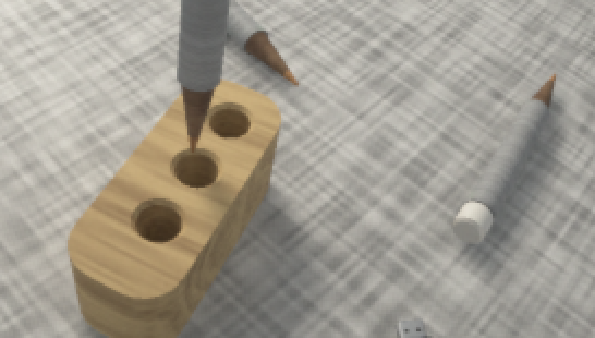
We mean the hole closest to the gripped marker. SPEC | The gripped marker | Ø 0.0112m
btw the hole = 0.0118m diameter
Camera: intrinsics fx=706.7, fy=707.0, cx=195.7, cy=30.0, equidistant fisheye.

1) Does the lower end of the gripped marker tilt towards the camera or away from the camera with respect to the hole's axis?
Towards
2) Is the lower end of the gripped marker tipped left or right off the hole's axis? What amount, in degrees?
Left, 1°
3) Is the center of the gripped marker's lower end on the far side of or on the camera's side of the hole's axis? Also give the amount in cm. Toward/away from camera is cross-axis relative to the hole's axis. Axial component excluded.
Far side, 0.6 cm
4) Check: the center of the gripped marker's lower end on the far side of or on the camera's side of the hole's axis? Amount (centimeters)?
Far side, 0.6 cm
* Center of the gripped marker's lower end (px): (192, 151)
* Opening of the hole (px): (196, 167)
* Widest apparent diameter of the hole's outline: 44 px
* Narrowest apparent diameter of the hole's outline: 34 px
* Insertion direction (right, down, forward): [-0.04, 0.76, 0.64]
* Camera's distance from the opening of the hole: 19.0 cm
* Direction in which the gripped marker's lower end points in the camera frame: [-0.06, 0.81, 0.59]
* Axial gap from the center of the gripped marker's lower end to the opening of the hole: 0.0 cm
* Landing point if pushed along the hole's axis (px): (192, 151)
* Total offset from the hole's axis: 0.6 cm
